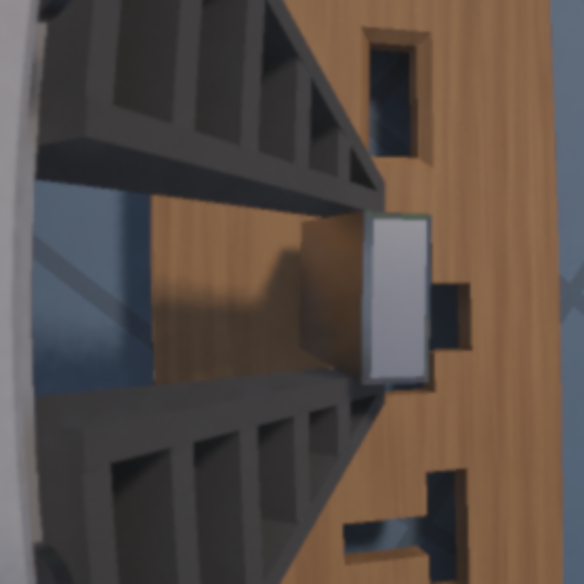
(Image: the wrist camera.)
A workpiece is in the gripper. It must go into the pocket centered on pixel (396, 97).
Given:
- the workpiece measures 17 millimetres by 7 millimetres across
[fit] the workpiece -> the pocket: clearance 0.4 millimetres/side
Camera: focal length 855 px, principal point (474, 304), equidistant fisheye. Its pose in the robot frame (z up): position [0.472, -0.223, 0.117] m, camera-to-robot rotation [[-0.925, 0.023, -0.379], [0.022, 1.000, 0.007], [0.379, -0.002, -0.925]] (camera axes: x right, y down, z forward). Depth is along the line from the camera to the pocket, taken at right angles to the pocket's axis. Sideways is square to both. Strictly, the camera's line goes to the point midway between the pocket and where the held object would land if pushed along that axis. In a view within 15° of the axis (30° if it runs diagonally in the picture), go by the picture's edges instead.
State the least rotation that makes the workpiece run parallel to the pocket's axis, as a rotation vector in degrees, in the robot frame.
[4, 0, 0]
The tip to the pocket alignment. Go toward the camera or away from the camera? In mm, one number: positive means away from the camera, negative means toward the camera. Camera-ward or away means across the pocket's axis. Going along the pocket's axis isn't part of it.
23.7
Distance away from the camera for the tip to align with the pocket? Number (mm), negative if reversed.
23.7
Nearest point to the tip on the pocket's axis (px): (405, 90)
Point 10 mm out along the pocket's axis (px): (418, 80)
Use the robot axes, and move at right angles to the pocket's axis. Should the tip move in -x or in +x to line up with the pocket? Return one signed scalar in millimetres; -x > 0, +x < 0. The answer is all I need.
12.2
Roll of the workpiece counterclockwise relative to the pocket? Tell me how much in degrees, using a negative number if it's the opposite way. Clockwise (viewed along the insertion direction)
-1
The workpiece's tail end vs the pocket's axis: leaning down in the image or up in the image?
Down
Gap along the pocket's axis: 4.1 mm
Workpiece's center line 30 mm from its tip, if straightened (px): (385, 277)
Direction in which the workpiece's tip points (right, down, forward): [-0.38, -0.06, 0.92]
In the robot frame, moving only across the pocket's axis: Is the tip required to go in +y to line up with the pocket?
No
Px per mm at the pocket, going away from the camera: 6.3
